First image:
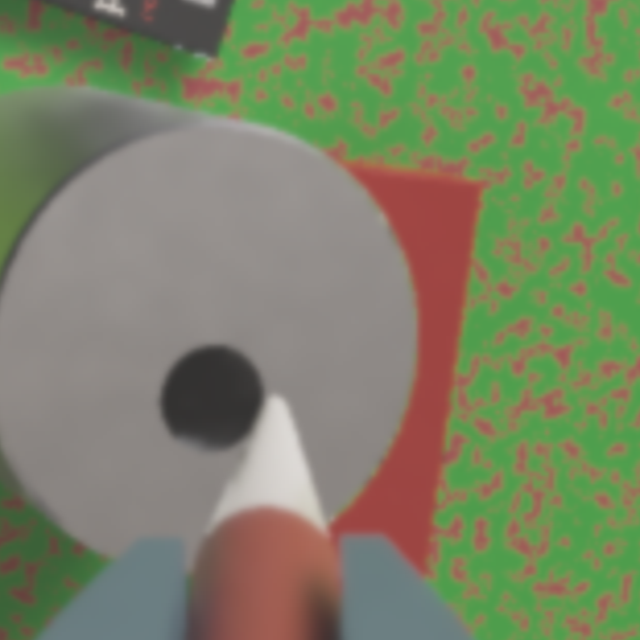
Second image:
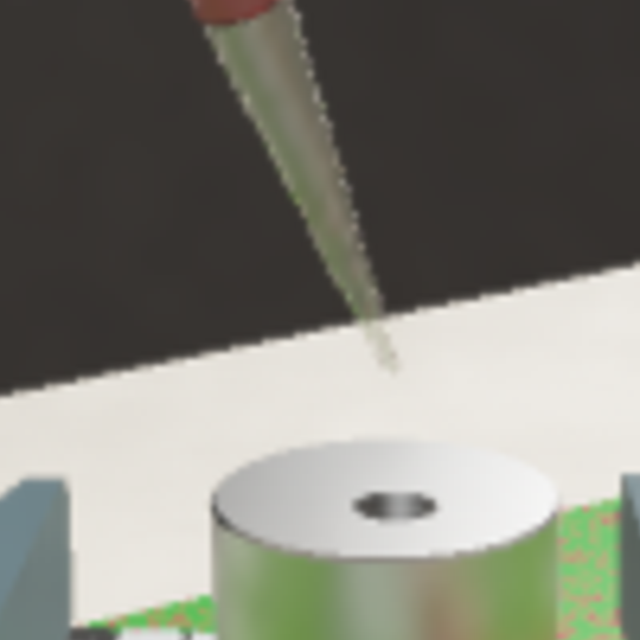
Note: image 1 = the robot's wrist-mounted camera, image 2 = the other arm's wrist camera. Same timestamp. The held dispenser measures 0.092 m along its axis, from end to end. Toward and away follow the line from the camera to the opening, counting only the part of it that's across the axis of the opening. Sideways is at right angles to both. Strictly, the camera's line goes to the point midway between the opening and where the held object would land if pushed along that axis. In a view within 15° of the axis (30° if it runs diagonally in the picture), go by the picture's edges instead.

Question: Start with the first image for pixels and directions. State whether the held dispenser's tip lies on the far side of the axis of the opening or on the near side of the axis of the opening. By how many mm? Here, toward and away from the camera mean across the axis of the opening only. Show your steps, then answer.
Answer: The first image: tip at (274, 407), opening at (212, 399)
The second image: tip at (391, 369), opening at (395, 506)
Let g be the gap along the axis, d the offset away from the first image's camera, and s the offset downward in the first image
s ≈ -2.0 mm
In the first image it looks 5.5 mm out along the axis: 0.37 g + 0.93 d + 0.01 s = 5.5
In the second image it looks 17.0 mm out along the axis: 0.94 g - 0.09 d - 0.34 s = 17.0
Solving: g = 17.3 mm, d = -0.9 mm
So: near side, 0.9 mm
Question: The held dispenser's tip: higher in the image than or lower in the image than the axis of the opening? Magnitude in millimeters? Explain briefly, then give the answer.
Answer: Tip at (274, 407), opening at (212, 399)
Gap along the axis ≈ 17.4 mm
Pushed straight in, it lands at (212, 377)
Its miss has a component of 19.7 px toward the top of the picture
Scale that way ≈ 10.12 px/mm
Offset = 19.7 / 10.12 = 1.9 mm
So: higher, 1.9 mm
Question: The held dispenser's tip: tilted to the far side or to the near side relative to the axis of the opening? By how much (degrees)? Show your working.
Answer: Tip at (274, 407)
50 mm back along its center line: (266, 575)
If it were straight, that would be at (508, 521)
The difference has a component of 170.2 px to the near side
At about 11.82 px/mm, that's 170.2 / 11.82 = 14.4 mm
Its back end leans asin(14.4 / 50) = 17° that way, so its tip points to the far side
So: far side, 17 degrees
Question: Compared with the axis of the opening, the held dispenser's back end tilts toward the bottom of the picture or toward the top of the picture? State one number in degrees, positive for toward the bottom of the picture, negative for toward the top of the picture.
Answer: 14
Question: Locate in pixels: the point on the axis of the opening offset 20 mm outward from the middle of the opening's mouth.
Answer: (284, 436)
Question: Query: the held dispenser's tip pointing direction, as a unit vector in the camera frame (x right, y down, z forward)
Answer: [0.00, -0.34, 0.94]
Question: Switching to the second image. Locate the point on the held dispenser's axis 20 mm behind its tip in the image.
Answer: (335, 229)
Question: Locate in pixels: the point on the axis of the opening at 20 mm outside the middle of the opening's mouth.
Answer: (395, 354)
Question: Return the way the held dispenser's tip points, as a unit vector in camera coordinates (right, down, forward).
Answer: [0.34, 0.80, 0.49]
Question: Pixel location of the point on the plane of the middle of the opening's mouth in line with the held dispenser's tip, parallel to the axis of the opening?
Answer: (391, 500)
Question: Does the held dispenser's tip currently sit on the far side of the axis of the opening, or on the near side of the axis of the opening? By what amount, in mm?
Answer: far side, 2.2 mm
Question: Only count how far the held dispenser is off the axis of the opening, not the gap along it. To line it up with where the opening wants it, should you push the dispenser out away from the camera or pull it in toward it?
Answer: Pull in
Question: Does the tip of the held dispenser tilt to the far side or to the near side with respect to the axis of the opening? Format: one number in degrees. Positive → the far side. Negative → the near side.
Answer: 9
